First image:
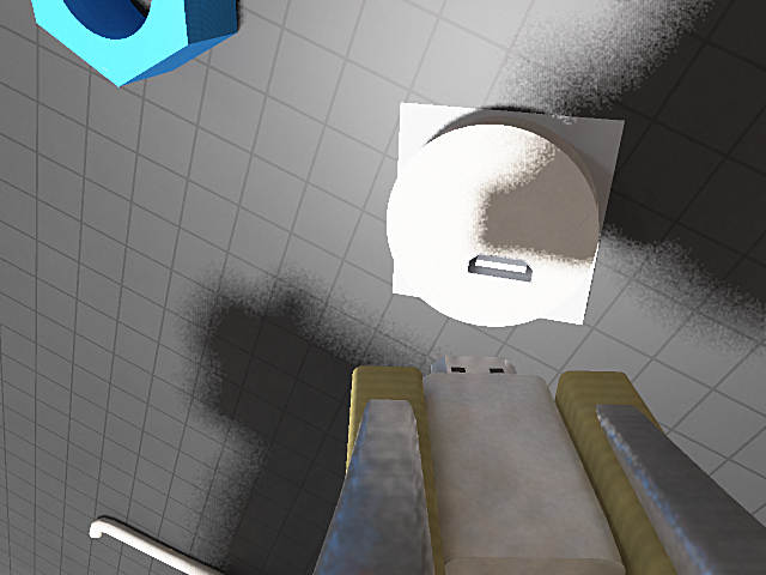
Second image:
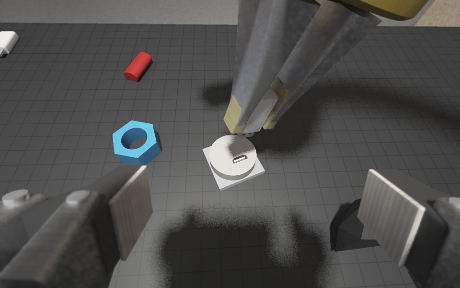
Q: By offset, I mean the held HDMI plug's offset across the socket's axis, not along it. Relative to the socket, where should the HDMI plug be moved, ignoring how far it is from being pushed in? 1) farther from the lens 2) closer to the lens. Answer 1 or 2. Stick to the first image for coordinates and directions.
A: 2
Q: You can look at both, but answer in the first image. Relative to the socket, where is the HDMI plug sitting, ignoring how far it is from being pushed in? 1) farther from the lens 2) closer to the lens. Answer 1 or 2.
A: 1
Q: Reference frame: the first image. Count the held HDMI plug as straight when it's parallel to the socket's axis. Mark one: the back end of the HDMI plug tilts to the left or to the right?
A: right
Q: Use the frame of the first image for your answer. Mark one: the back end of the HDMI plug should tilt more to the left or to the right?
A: left
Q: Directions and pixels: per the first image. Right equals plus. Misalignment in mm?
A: 1 mm
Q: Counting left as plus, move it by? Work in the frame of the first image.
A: 1 mm
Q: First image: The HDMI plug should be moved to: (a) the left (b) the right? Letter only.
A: a
